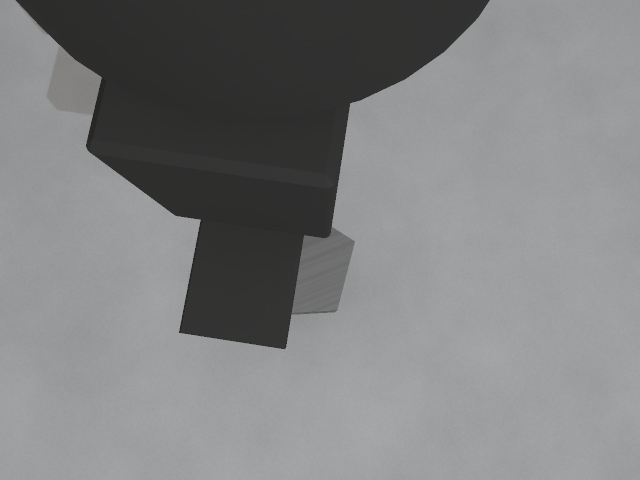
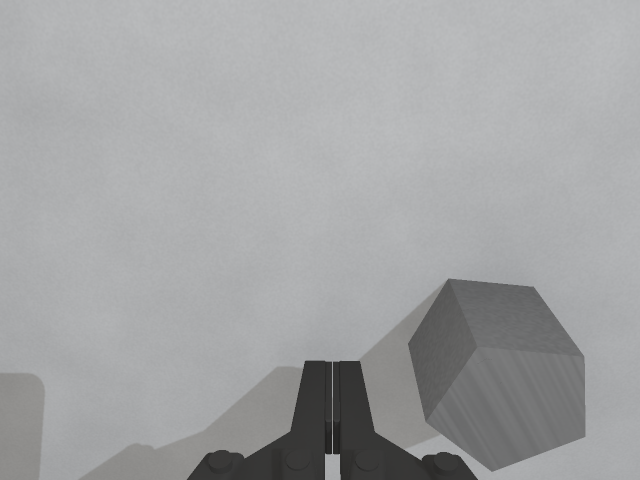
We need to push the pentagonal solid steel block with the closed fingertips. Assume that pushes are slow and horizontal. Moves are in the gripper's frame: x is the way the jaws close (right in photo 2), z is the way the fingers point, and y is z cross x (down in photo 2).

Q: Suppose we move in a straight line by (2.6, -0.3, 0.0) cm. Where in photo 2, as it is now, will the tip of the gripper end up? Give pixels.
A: (434, 366)

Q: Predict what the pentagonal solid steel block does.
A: It slides along with almost no turn.
